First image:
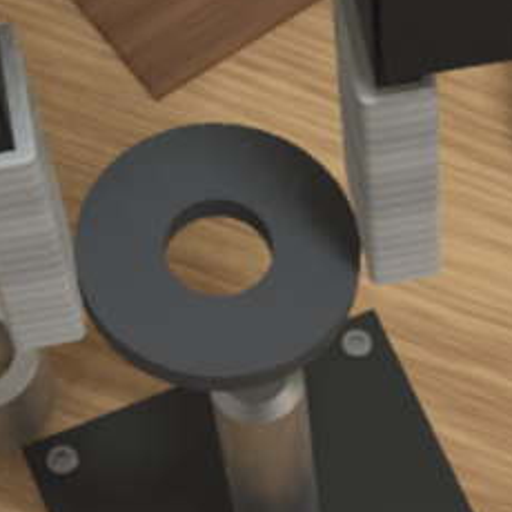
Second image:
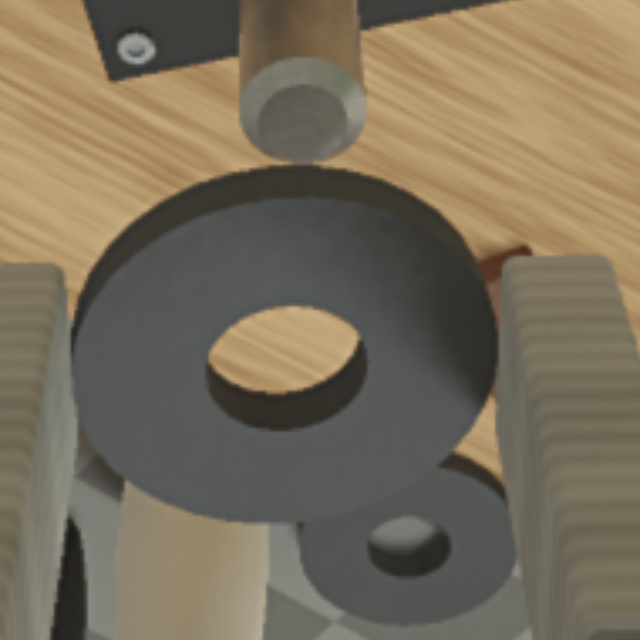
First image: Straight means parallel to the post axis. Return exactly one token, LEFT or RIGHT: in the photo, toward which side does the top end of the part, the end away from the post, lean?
RIGHT

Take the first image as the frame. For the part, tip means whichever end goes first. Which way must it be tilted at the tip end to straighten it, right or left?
right

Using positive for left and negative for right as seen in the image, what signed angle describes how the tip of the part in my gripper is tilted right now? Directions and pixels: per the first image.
5°

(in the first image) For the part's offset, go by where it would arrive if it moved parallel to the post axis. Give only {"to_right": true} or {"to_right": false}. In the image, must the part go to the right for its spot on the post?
{"to_right": true}
